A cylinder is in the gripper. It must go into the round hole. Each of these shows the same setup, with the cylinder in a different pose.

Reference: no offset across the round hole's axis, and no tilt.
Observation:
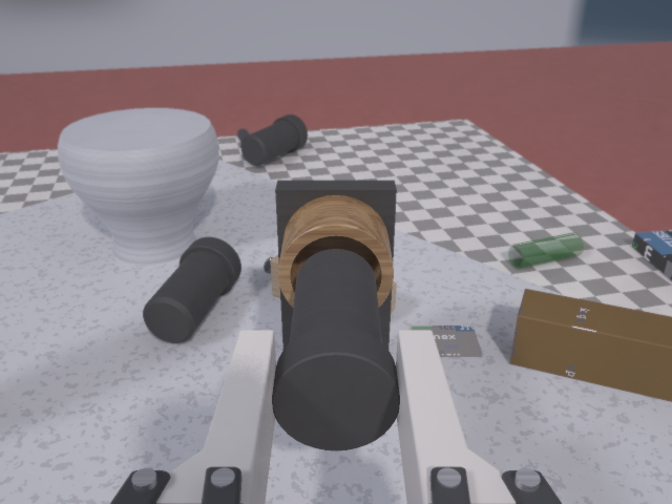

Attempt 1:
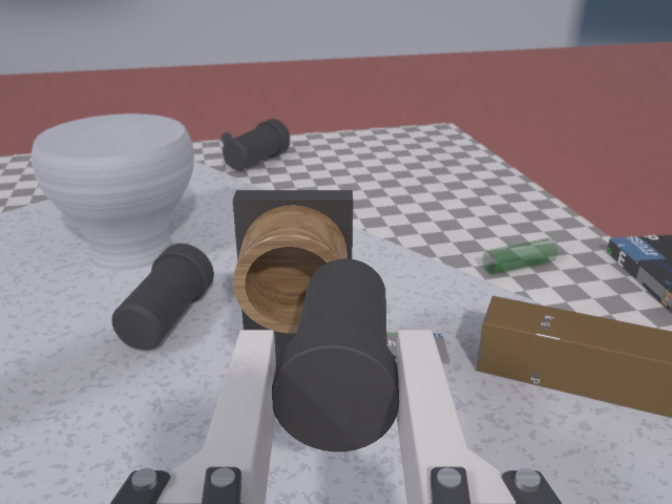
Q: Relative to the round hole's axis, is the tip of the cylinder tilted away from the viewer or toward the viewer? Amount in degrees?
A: 5 deg away
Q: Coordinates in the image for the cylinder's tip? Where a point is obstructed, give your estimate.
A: (346, 292)

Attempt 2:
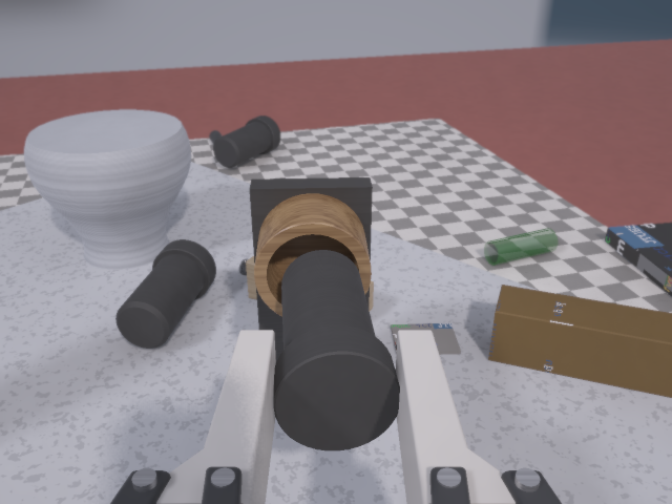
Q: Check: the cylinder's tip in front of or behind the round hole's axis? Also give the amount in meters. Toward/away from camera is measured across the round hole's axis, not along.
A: 0.002 m behind
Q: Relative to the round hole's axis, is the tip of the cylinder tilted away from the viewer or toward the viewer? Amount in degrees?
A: 0 deg
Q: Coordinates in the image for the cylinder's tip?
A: (321, 282)

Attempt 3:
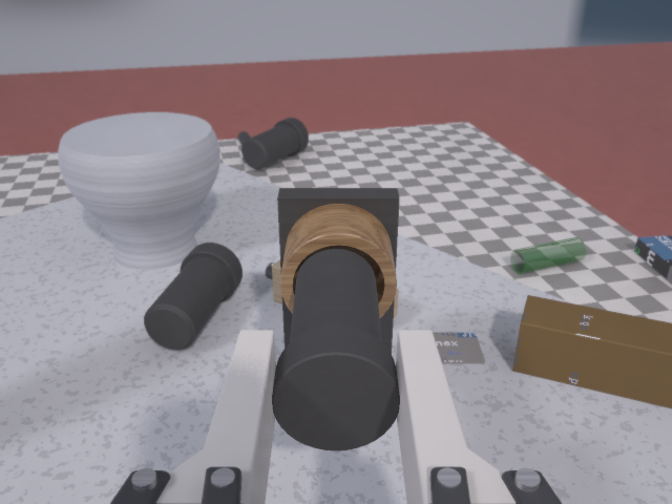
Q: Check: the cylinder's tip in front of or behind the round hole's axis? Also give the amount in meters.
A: 0.002 m in front
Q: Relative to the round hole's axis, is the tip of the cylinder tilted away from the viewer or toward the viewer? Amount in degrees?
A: 0 deg
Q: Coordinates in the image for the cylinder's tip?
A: (335, 281)

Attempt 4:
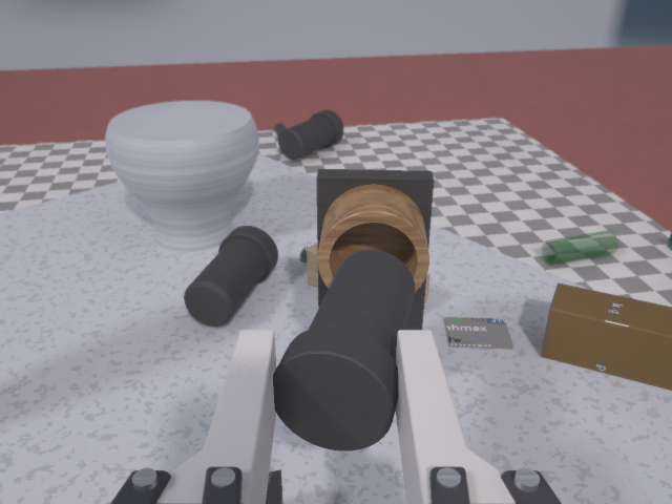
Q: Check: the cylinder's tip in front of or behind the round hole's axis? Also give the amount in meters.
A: 0.000 m
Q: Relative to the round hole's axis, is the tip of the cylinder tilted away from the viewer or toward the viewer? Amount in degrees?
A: 0 deg
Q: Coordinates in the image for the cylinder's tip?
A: (376, 282)

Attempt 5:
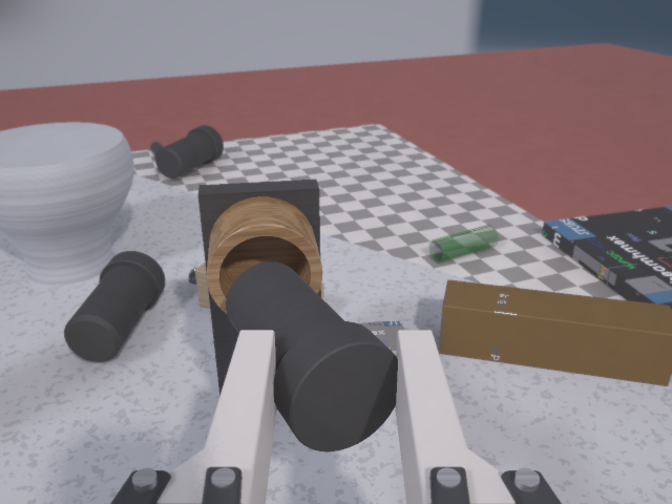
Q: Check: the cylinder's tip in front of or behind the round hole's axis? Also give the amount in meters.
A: 0.003 m behind
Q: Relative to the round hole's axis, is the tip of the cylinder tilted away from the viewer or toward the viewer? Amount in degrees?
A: 2 deg away
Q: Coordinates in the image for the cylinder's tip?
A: (262, 296)

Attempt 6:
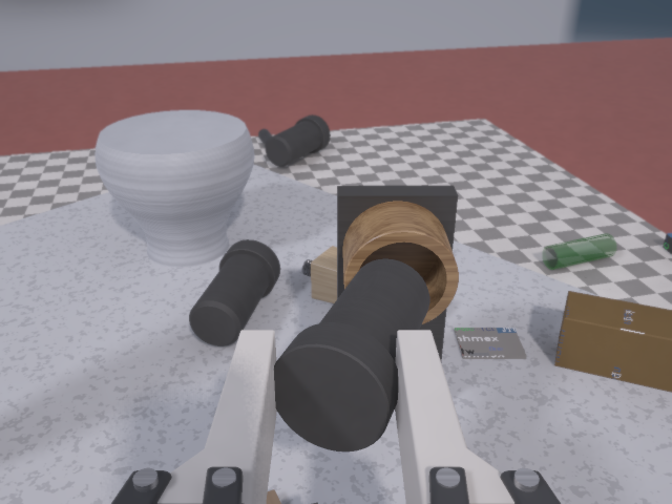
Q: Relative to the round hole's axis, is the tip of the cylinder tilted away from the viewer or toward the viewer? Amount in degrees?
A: 8 deg away
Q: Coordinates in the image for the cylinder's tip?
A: (391, 293)

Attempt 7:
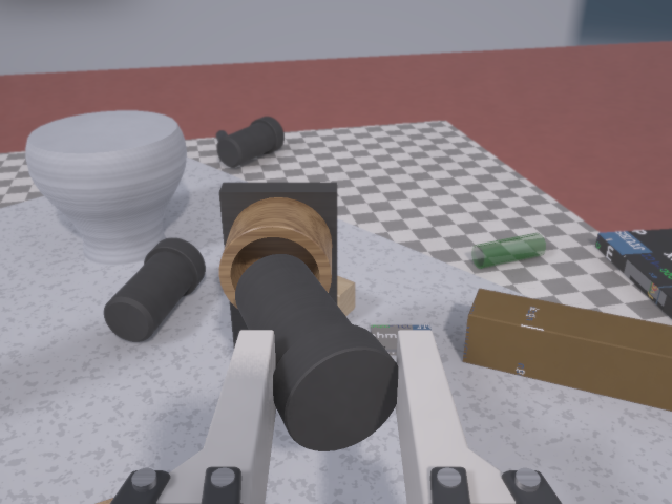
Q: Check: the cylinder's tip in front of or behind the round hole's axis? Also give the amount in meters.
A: 0.003 m in front
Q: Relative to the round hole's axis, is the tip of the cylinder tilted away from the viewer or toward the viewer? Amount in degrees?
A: 5 deg away
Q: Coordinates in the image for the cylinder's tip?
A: (272, 287)
